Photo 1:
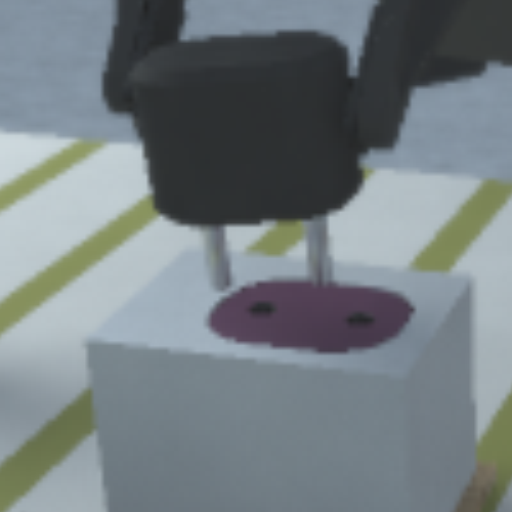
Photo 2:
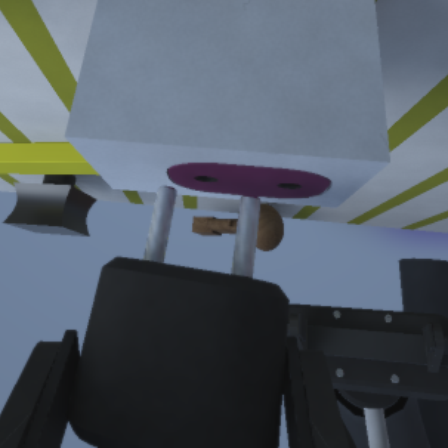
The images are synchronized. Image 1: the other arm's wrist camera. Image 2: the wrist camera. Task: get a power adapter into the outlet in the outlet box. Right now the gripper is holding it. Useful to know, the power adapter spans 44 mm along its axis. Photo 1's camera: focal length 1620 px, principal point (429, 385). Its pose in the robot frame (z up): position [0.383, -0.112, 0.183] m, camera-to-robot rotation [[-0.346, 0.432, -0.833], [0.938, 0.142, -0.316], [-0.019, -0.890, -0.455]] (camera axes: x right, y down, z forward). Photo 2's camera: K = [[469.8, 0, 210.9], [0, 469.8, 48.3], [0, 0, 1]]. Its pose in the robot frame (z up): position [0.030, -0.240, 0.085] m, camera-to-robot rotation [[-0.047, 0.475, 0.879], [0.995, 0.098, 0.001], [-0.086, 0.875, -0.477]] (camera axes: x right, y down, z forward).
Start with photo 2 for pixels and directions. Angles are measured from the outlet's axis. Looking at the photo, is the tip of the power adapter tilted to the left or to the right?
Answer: To the right.
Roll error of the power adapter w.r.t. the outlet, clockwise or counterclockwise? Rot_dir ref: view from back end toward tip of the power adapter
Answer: Counterclockwise
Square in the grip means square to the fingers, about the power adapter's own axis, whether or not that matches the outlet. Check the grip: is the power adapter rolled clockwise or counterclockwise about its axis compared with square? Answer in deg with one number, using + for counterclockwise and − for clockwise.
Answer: 13
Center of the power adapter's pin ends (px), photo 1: (272, 284)
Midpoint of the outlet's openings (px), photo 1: (310, 314)
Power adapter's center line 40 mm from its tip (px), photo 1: (241, 73)
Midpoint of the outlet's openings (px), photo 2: (247, 182)
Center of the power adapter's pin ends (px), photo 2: (208, 192)
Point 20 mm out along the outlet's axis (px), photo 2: (242, 279)
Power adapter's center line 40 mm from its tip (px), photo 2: (172, 417)
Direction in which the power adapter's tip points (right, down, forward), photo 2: [0.16, -0.87, 0.47]
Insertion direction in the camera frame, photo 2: [0.09, -0.87, 0.48]
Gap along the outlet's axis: 3.5 mm
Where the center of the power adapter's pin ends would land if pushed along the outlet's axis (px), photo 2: (209, 176)
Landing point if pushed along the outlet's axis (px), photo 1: (273, 302)
